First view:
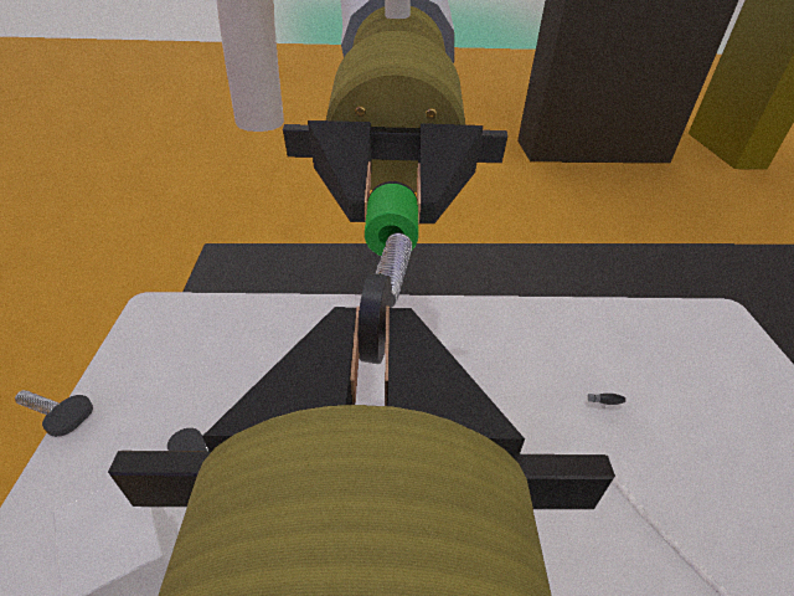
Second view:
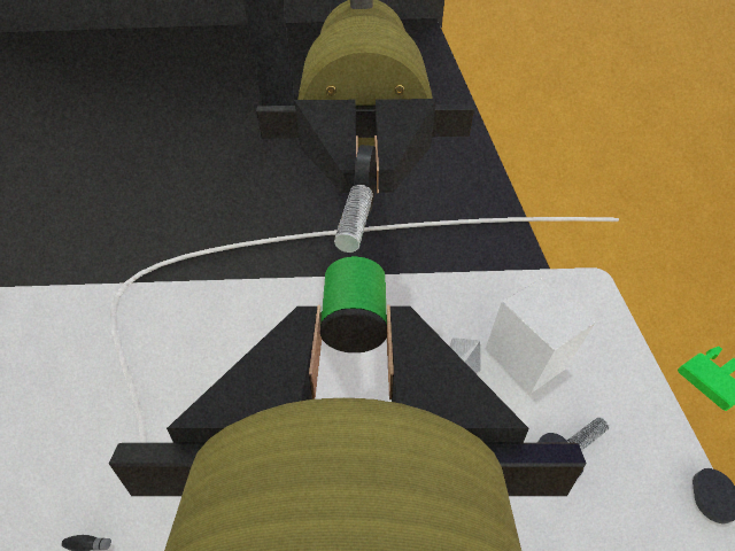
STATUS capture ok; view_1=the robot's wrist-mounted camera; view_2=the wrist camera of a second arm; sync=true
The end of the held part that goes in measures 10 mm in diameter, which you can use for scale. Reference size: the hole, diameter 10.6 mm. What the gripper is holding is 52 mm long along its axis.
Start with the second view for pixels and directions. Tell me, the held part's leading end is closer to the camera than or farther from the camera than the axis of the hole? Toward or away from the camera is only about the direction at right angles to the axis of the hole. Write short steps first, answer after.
The second view: leading end at (346, 243), hole at (355, 277)
The first view: leading end at (399, 244), hole at (391, 236)
Let g be the gap along the axis, d the offset away from the second view's camera, and s the offset to the right in the second view
s ≈ -3.6 mm
In the second view it looks 12.6 mm out along the axis: 0.73 g - 0.68 d - 0.01 s = 12.6
In the first view it looks 2.7 mm out along the axis: 0.56 g + 0.82 d + 0.06 s = 2.7
Solving: g = 12.5 mm, d = -5.0 mm
Answer: Closer

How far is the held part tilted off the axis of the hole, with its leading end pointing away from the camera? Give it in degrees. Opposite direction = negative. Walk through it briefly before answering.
Leading end at (346, 243)
50 mm back along its center line: (368, 168)
If it were straight, that would be at (350, 168)
The difference has a component of 1.1 px closer to the camera
At about 1.9 px/mm, that's 1.1 / 1.9 = 0.6 mm
Its tail end leans asin(0.6 / 50) = 1° that way, so its leading end points farther from the camera
Answer: 1

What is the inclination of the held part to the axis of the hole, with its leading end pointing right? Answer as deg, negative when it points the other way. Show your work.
Leading end at (346, 243)
50 mm back along its center line: (368, 168)
If it were straight, that would be at (350, 168)
The difference has a component of 18.3 px right
At about 2.22 px/mm, that's 18.3 / 2.22 = 8.2 mm
Its tail end leans asin(8.2 / 50) = 9° that way, so its leading end points left
Answer: -9
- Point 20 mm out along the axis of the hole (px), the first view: (389, 267)
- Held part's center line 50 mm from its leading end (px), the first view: (369, 338)
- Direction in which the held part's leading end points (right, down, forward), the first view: [0.18, -0.65, 0.74]
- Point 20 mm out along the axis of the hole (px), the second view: (356, 240)
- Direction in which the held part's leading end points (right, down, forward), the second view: [-0.17, 0.72, -0.67]
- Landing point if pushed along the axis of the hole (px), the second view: (345, 267)
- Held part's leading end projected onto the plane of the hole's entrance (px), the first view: (400, 225)
